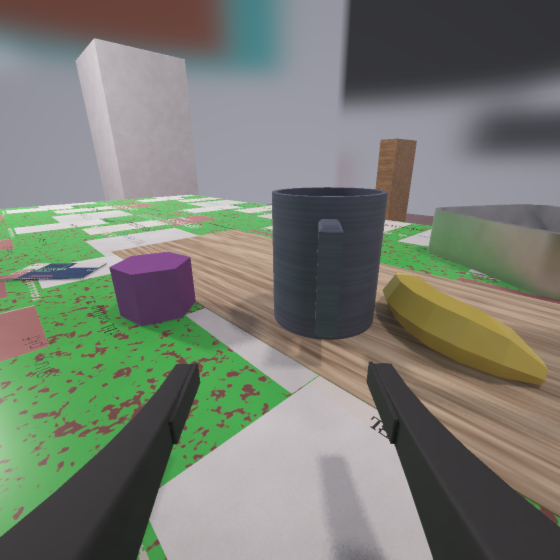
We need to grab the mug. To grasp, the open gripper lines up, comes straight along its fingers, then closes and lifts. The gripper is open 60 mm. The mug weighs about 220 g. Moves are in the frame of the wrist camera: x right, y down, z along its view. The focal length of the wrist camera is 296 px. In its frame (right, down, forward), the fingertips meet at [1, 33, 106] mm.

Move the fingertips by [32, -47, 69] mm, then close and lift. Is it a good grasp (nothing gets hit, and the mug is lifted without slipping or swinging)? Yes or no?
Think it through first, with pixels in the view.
Open fingertips: [284, 256] and [386, 255]
Their height above the table: 58 mm
Way in: clear.
The fingers overlap it by 27 mm from their tips.
Width at the pads: 11 mm
Once gripped, the pads press on it head-on.
Weight: about 220 g
Center of mass: [325, 267]
The pads can hold that.
Answer: Yes

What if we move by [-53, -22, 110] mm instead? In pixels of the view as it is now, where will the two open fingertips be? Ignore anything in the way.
[168, 295] and [250, 295]
